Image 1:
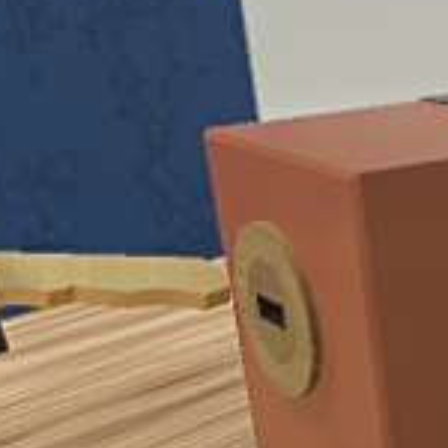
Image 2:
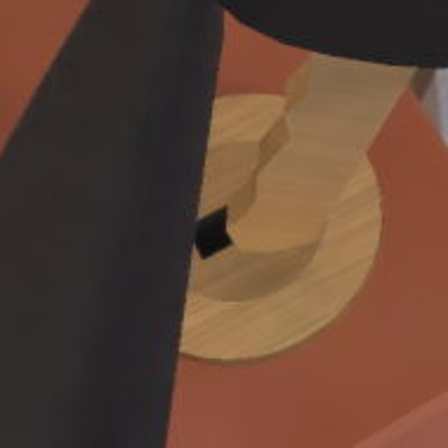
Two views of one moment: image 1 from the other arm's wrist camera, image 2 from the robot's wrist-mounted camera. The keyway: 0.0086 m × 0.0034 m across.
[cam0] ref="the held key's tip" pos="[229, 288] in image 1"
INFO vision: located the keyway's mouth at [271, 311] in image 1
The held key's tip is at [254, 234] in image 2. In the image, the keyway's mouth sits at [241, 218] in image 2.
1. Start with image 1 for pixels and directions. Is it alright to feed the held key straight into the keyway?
Not yet. Tilt the held key's rear end 13° toward the bottom of the picture and 14° to the near side, pivoting on its tip. Turn it 29° counterclockwise, as seen from its rear end. Shift the held key 3.9 mm toward the bottom of the picture and 1.4 mm to the far side. Then slide it straight in.
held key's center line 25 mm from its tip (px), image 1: [9, 283]
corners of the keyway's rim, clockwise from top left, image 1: [256, 292], [283, 305], [287, 331], [260, 317]
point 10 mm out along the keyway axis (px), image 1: [196, 327]
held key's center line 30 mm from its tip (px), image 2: [361, 33]
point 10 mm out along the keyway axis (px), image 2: [227, 160]
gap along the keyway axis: 5.1 mm
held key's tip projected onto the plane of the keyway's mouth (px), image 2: [260, 262]
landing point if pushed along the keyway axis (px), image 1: [267, 280]
